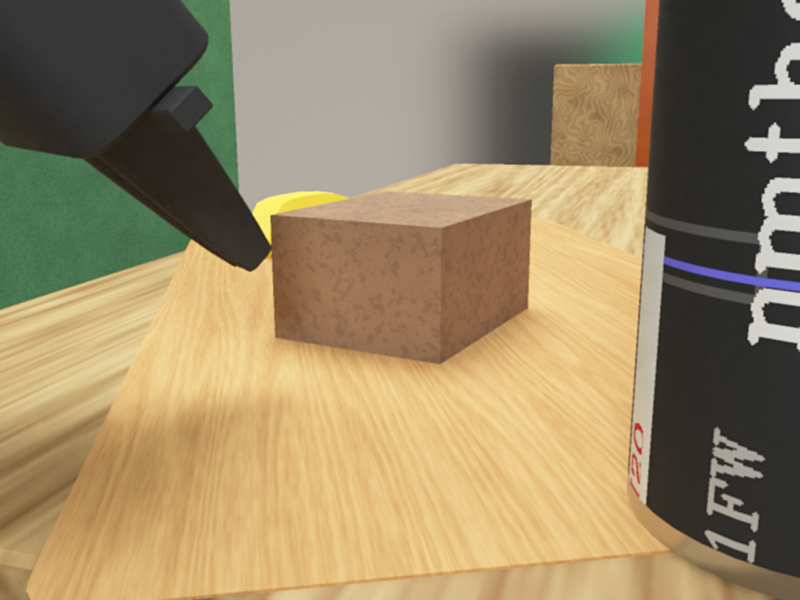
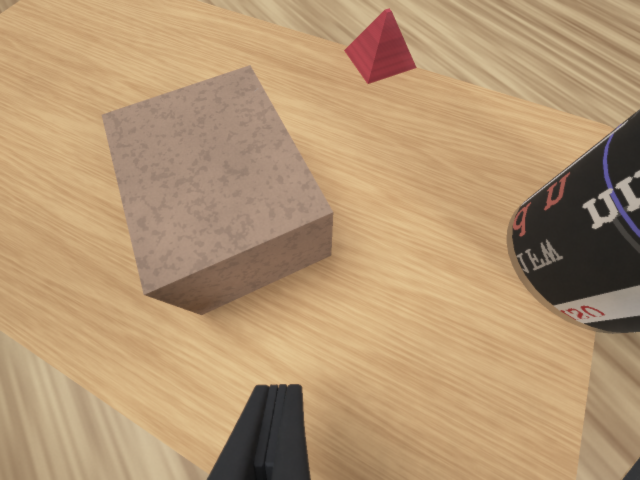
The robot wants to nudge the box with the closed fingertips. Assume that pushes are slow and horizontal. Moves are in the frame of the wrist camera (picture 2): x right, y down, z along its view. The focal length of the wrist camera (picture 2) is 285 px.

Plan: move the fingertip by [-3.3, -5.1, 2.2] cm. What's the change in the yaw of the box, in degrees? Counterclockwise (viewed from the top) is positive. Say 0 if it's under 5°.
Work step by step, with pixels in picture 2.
The push goes from [279, 395] to [198, 226].
In picture 2, it goes mostly up.
The center of mass is at [225, 190]. Projected to the push's height, it's at [212, 168].
The push's line passes left of the center of mass.
Pushing up, left of the center of mass, turns it clockwise.
Answer: -12
